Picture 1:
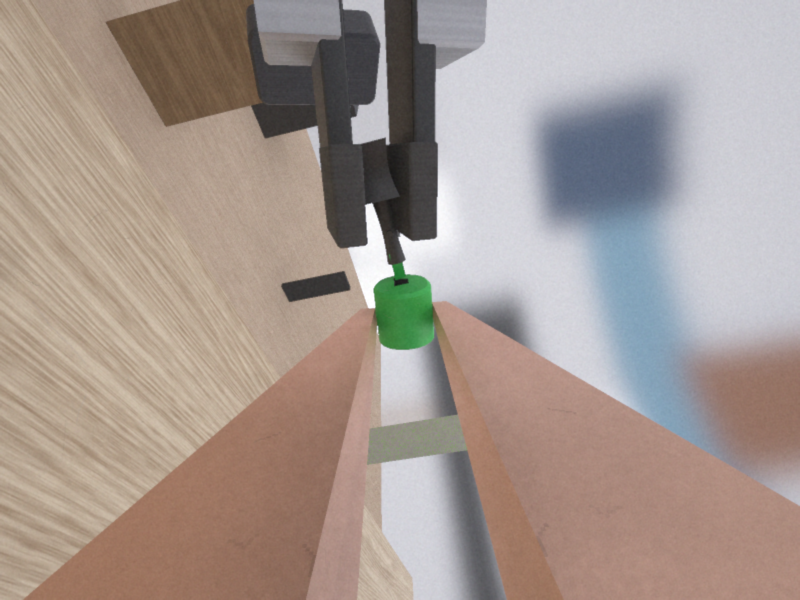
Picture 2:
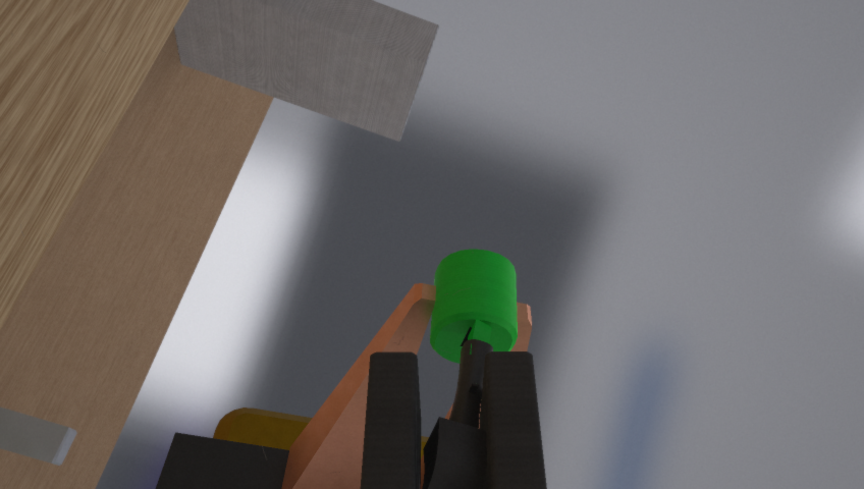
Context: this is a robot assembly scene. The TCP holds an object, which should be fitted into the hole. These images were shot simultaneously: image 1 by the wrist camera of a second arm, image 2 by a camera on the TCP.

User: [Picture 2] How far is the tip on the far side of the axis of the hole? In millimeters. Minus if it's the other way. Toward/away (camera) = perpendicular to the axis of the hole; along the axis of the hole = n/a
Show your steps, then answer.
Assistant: Picture 2: tip at (480, 329), hole at (475, 338)
Picture 1: tip at (400, 275), hole at (401, 281)
Let g be the gap along the axis, d the offset away from picture 2's camera, and s the offset to the right in picture 2
s ≈ 1.0 mm
In picture 2 it looks -1.7 mm out along the axis: 0.84 g + 0.54 d = -1.7
In picture 1 it looks 1.6 mm out along the axis: 0.94 g - 0.32 d + 0.09 s = 1.6
Solving: g = 0.3 mm, d = -3.7 mm
So: -3.7

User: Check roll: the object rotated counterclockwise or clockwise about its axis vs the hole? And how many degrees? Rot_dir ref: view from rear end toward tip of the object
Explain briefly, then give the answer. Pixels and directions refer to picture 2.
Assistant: Across its tip, its midline runs from (472, 326) to (489, 331)
Matched to the hole, that would run from (472, 326) to (489, 332)
So it's rolled about 1° counterclockwise
So: Counterclockwise, 1°

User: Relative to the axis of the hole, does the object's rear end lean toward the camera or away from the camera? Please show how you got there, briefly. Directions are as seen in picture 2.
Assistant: If it were straight, the object would be seen about 56° from end-on
It's seen about 54° from end-on
Its rear end leans 56 - 54 = 2° toward the camera, so its tip points away from the camera
So: Toward

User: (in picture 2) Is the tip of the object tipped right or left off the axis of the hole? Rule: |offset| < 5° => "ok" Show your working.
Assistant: Tip at (480, 329)
20 mm back along its center line: (462, 427)
If it were straight, that would be at (479, 431)
The difference has a component of 17.2 px left
At about 6.12 px/mm, that's 17.2 / 6.12 = 2.8 mm
Its rear end leans asin(2.8 / 20) = 8° that way, so its tip points right
So: Right
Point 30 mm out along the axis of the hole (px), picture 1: (390, 169)
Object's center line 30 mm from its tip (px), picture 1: (373, 169)
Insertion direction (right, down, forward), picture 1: [0.09, 0.92, 0.38]
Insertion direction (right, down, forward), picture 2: [0.06, -0.75, 0.65]
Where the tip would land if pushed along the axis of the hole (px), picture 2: (480, 327)
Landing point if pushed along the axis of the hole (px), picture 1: (400, 277)

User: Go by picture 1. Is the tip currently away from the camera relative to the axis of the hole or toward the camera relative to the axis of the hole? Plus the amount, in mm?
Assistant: Away, 3.8 mm

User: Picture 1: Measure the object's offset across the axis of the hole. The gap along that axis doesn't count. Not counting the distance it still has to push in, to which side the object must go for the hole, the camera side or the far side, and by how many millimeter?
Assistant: To the camera side, 3.8 mm.
